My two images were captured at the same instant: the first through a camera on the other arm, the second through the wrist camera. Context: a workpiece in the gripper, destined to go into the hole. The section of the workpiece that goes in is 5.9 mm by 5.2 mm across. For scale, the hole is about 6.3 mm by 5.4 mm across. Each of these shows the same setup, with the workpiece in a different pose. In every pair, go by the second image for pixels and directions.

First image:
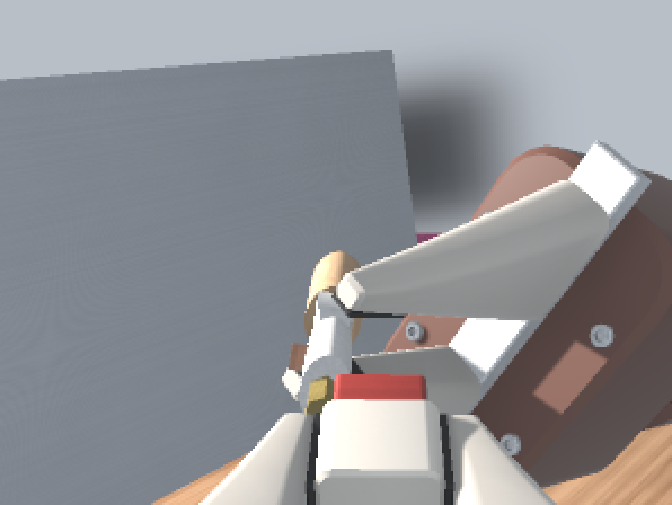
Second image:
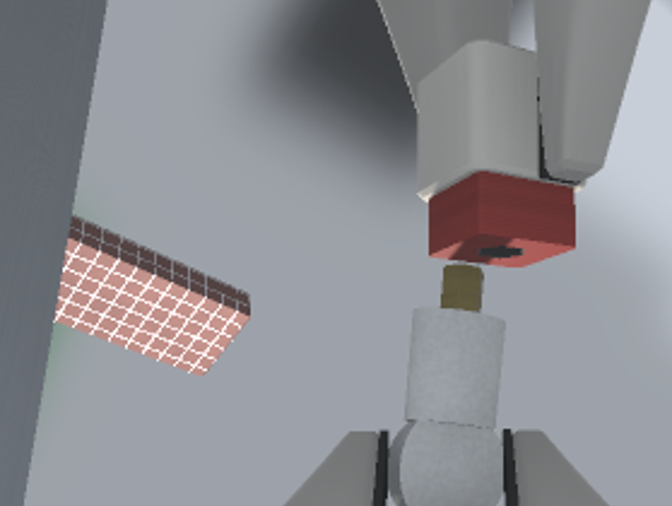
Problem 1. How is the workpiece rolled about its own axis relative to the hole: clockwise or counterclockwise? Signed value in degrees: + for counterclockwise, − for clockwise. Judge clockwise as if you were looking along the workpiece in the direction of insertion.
10
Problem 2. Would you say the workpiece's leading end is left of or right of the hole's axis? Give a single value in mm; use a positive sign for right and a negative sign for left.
-5.0
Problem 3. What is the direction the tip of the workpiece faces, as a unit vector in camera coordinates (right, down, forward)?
[0.09, -0.99, 0.14]

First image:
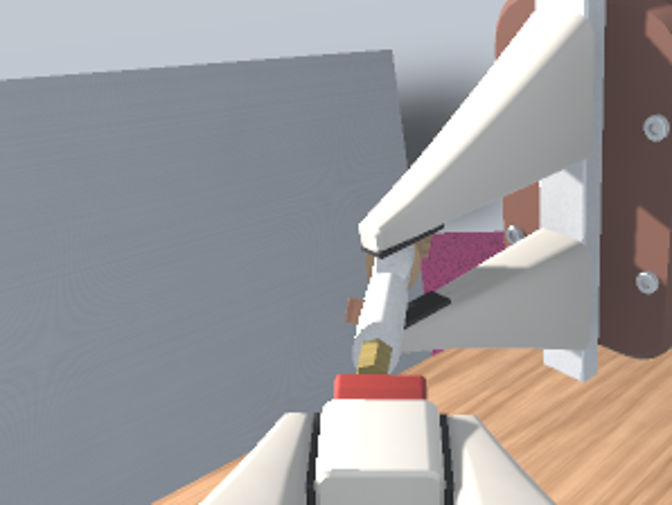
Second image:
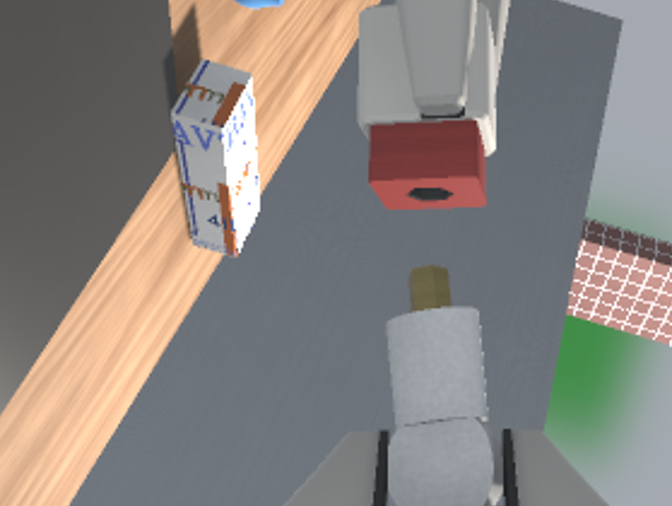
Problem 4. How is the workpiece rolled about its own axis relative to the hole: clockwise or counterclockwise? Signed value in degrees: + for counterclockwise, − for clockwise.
9
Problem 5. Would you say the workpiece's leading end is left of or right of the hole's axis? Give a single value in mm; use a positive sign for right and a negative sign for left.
-0.3
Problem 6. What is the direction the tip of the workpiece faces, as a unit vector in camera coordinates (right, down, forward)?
[-0.09, -0.97, 0.22]

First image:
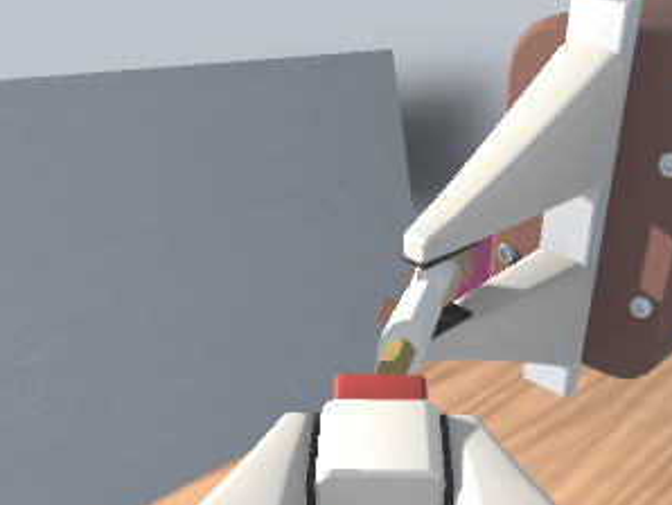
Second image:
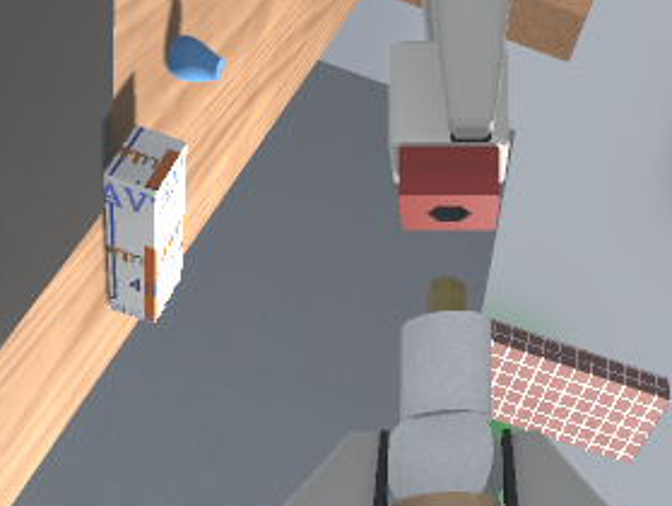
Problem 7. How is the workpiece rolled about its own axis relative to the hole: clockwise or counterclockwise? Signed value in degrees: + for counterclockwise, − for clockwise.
17
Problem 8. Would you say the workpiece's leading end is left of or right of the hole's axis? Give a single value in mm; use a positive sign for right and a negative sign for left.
-0.5
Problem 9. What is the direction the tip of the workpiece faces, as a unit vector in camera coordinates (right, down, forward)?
[0.00, -0.90, 0.44]

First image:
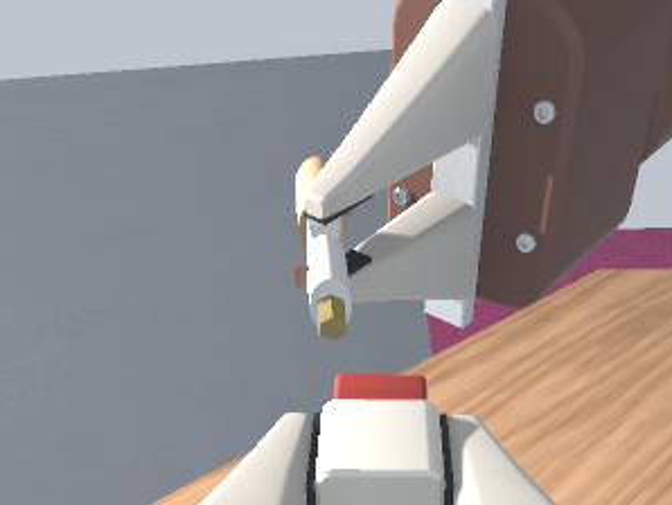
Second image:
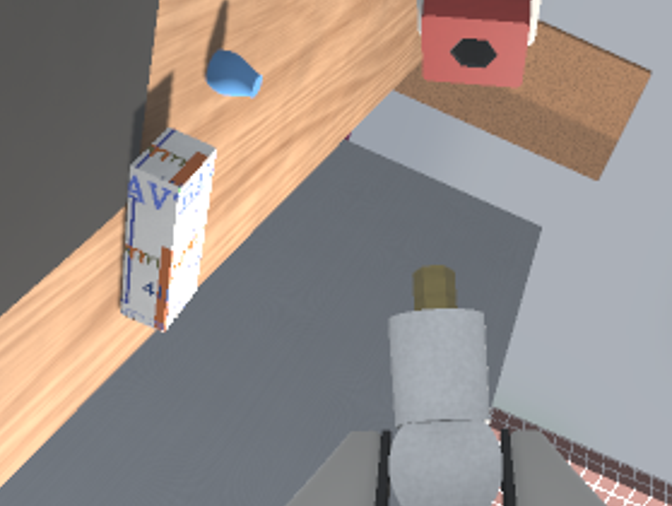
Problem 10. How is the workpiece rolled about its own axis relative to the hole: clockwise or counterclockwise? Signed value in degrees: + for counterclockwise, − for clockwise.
0
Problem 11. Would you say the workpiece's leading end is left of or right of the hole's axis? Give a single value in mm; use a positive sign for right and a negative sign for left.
-2.8
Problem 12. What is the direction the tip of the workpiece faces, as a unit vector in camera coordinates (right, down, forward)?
[-0.06, -0.98, 0.21]

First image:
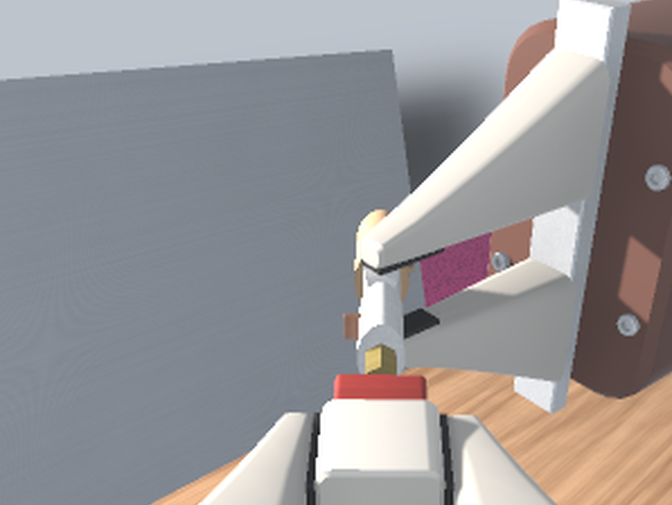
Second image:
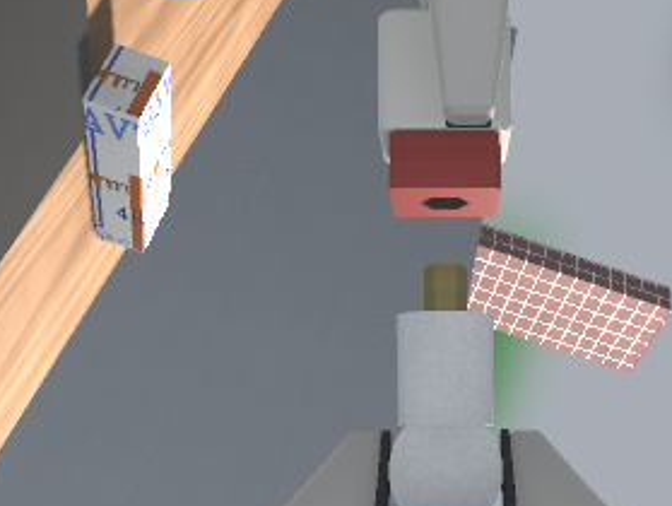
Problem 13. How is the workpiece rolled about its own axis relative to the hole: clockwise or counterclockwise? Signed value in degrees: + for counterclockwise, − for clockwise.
0
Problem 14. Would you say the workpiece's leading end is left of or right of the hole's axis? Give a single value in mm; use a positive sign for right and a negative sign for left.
0.0
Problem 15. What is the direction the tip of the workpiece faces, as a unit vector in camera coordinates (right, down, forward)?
[0.00, -1.00, 0.09]
